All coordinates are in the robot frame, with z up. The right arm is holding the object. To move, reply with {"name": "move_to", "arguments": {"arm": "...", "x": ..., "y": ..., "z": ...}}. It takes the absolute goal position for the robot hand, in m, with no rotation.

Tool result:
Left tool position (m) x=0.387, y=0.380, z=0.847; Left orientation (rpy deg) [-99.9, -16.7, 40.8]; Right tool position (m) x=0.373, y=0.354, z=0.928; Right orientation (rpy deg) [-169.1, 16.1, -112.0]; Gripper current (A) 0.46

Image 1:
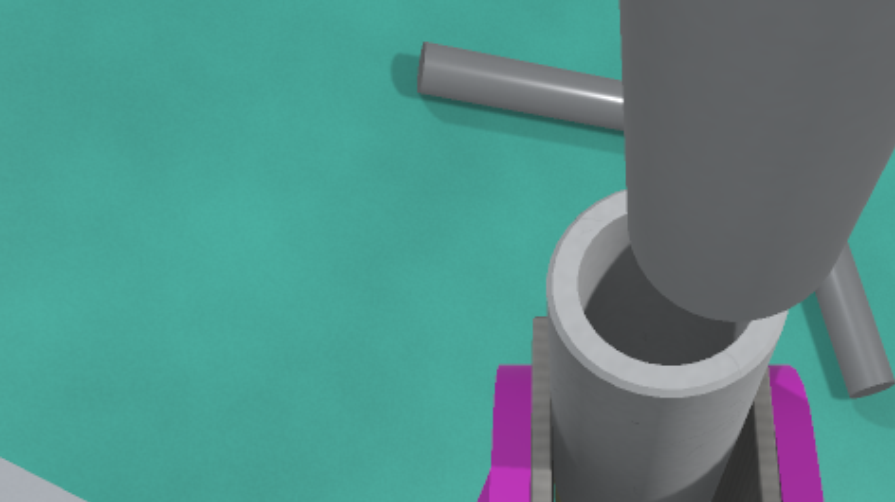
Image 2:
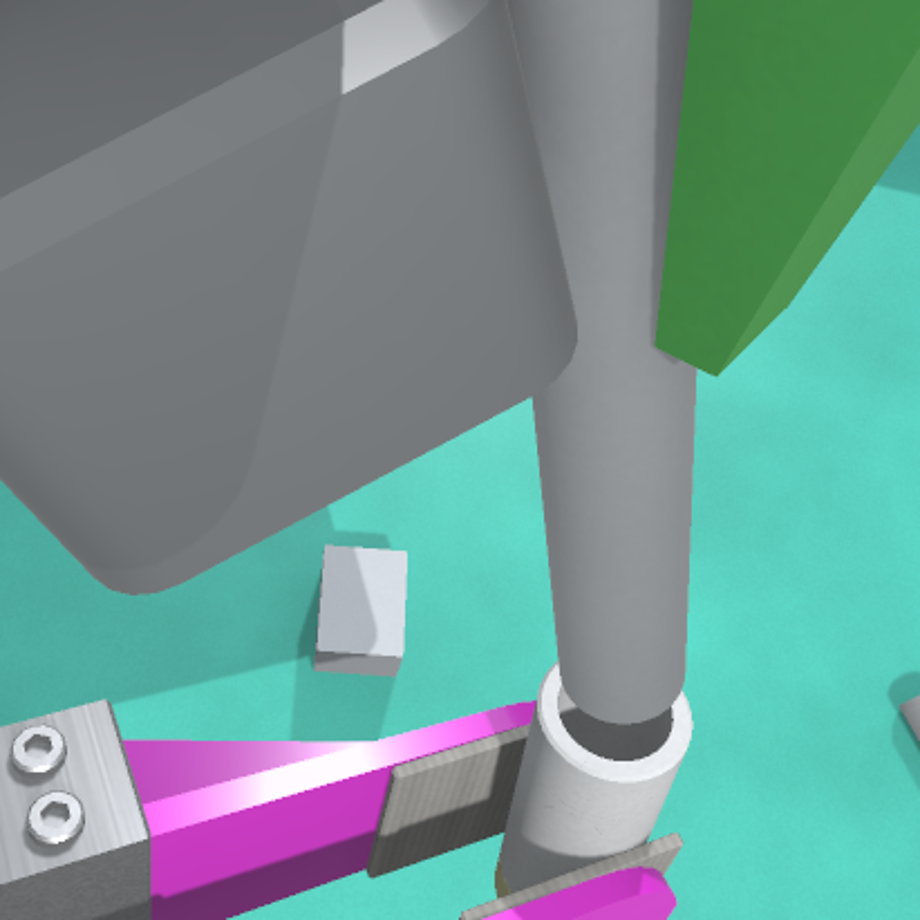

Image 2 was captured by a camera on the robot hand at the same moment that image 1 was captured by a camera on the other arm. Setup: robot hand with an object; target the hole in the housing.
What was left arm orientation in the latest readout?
[-99.9, -16.7, 40.8]

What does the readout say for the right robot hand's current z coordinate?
0.928

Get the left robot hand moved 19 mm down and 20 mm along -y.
{"name": "move_to", "arguments": {"arm": "left", "x": 0.387, "y": 0.360, "z": 0.828}}
